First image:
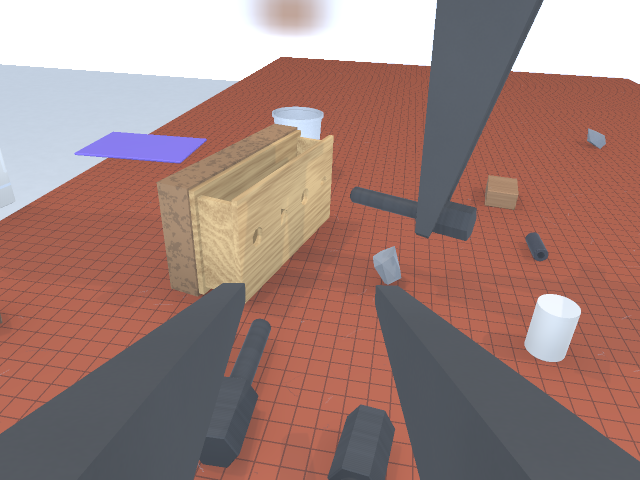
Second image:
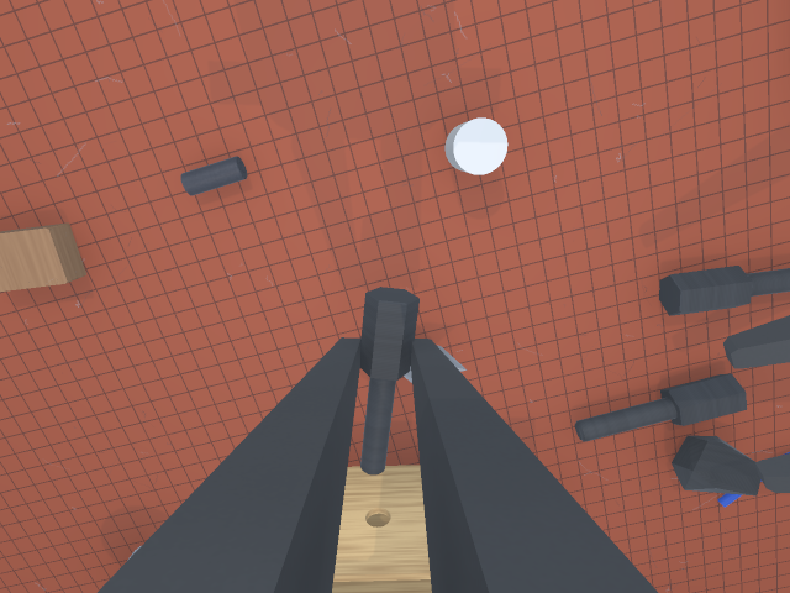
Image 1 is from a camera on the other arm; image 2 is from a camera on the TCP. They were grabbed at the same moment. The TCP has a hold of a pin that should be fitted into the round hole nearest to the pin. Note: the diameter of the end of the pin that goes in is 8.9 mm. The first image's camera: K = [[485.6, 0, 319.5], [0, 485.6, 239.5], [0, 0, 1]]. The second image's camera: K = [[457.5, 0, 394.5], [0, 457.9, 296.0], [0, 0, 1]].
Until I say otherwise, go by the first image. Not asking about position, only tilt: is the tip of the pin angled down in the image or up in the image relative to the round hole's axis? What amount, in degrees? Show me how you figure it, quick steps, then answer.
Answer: Tip at (352, 193)
50 mm back along its center line: (440, 216)
If it were straight, that would be at (444, 211)
The difference has a component of 5.3 px down in the image
At about 1.98 px/mm, that's 5.3 / 1.98 = 2.7 mm
Its rear end leans asin(2.7 / 50) = 3° that way, so its tip points up in the image
=> 3° up
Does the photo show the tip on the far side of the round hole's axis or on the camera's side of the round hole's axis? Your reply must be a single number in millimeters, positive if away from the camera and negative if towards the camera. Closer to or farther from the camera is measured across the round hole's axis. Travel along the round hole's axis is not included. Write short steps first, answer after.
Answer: The first image: tip at (352, 193), round hole at (305, 196)
The second image: tip at (372, 468), round hole at (378, 517)
Let g be the gap along the axis, d the offset away from the first image's camera, and s the offset downward in the first image
s ≈ -6.9 mm
In the first image it looks 25.3 mm out along the axis: 0.93 g + 0.38 d + 0.01 s = 25.3
In the second image it looks -1.2 mm across the axis (right is positive): -0.88 d + 0.48 s = -1.2
Solving: g = 28.3 mm, d = -2.4 mm
=> -2.4
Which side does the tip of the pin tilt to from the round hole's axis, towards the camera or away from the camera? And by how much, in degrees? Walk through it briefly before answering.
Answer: If it were straight, the pin would be seen about 73° from end-on
It's seen about 66° from end-on
Its rear end leans 73 - 66 = 7° towards the camera, so its tip points away from the camera
=> 7° away
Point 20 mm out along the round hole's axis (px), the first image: (337, 203)
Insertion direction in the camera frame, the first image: [-0.92, -0.22, 0.33]
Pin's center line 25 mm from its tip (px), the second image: (379, 408)
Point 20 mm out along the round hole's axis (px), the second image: (376, 474)
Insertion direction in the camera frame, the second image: [0.03, 0.95, 0.30]
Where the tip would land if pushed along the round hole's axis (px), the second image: (375, 532)
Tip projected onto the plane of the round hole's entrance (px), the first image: (305, 184)
